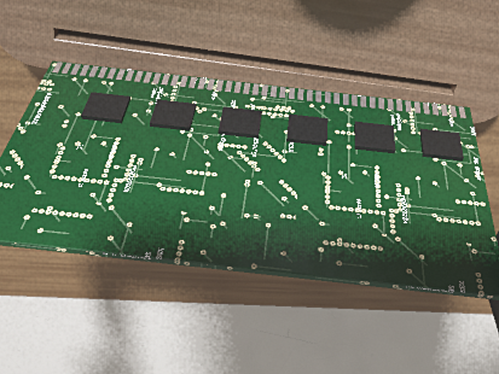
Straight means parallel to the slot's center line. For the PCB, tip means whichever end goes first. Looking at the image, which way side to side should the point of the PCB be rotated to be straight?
Left
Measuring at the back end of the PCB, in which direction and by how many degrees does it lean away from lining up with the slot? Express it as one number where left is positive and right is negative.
+4°
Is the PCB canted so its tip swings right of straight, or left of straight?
Right
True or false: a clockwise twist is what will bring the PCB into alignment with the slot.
True
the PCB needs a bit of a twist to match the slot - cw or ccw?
cw
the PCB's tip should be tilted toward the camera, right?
no
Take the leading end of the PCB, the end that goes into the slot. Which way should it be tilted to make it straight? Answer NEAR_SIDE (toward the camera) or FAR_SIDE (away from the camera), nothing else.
FAR_SIDE
